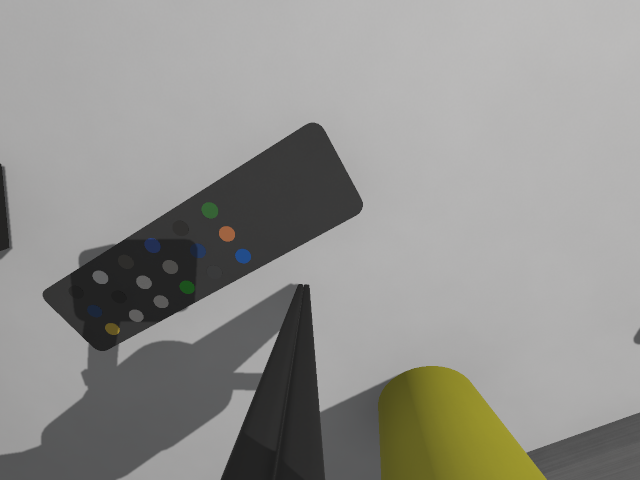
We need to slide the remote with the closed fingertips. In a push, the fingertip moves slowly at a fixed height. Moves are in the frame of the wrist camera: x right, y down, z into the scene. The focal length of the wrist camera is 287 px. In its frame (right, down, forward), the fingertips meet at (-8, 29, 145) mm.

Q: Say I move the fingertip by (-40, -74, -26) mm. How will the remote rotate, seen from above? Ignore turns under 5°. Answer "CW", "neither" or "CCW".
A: CCW

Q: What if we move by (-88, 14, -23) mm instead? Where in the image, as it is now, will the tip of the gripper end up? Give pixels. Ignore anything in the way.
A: (95, 342)
